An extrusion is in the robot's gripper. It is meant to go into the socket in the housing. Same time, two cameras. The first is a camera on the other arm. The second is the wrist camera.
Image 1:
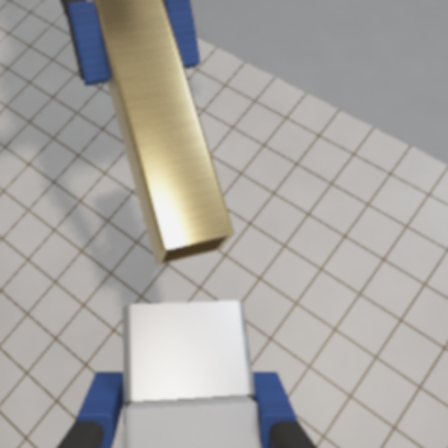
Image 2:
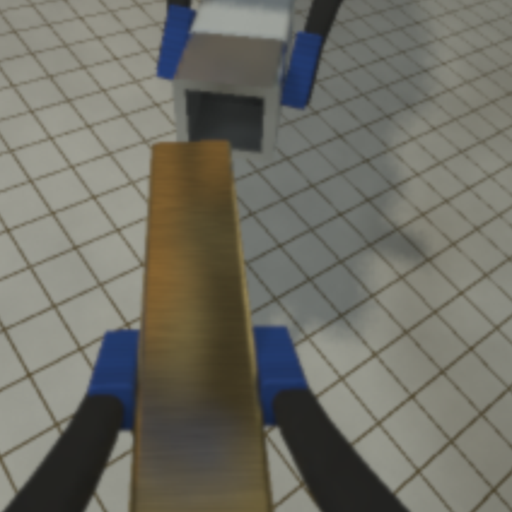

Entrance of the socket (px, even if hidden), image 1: (179, 322)
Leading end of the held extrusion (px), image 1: (193, 250)
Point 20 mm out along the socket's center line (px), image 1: (175, 251)
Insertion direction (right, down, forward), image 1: [0.07, 0.89, -0.45]
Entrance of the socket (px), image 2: (224, 122)
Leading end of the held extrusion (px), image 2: (191, 173)
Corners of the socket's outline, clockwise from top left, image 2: (184, 89), (264, 97), (261, 153), (188, 144)
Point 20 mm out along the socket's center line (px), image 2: (211, 175)
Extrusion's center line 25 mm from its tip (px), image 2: (193, 237)
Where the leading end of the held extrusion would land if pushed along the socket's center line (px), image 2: (206, 120)
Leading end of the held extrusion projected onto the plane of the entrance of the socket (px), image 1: (199, 321)
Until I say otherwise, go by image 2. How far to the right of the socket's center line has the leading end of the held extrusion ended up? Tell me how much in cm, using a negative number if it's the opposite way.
-0.50
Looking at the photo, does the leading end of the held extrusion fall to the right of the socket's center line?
No
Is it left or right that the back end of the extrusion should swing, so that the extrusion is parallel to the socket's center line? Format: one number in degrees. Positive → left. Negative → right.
10
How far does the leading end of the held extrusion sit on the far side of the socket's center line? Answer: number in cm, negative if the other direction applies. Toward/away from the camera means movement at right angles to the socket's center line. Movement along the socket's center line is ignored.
0.10
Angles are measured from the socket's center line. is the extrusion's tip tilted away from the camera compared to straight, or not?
yes
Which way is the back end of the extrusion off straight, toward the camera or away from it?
Toward the camera, by 15°.
